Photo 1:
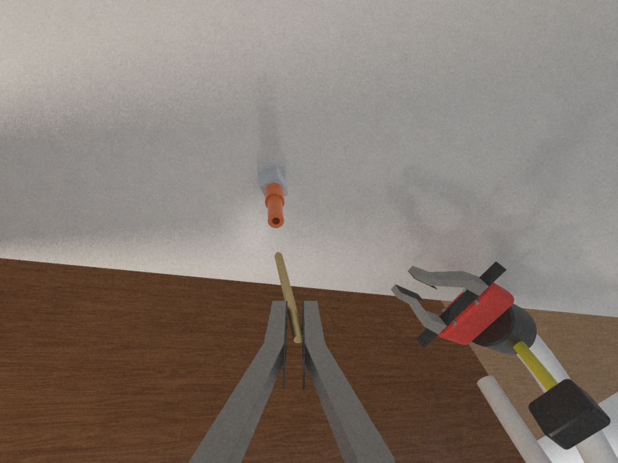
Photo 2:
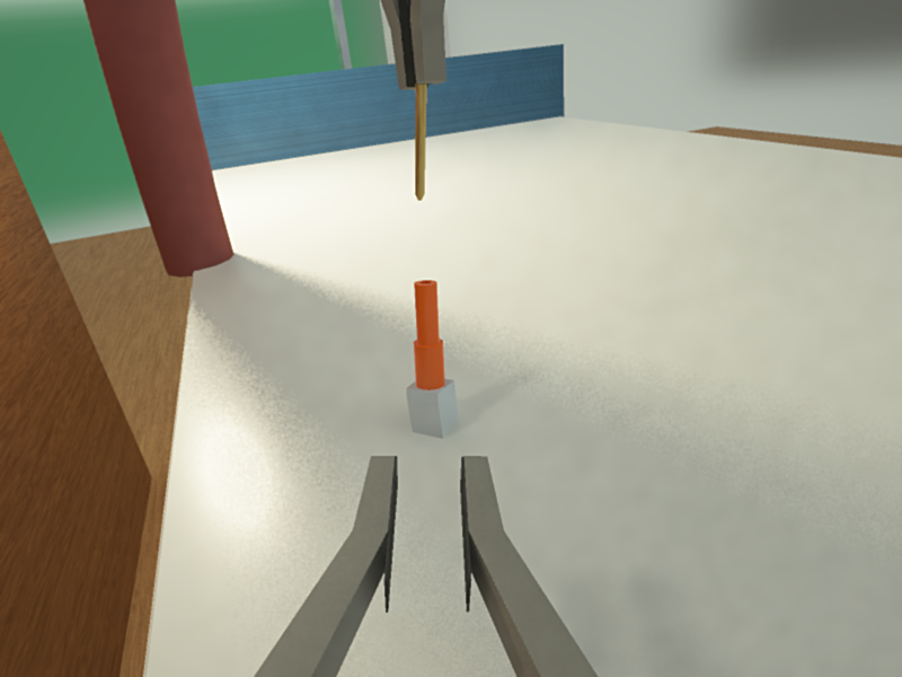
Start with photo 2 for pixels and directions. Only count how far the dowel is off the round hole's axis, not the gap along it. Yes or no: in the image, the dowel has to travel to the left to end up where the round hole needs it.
No
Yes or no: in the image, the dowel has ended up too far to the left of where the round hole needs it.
Yes
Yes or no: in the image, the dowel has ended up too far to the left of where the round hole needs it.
Yes
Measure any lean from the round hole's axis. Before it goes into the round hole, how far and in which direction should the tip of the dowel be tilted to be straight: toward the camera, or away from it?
5° toward the camera
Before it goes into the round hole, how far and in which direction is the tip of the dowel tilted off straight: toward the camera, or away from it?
5° away from the camera
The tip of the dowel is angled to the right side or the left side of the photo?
It is angled to the left side.
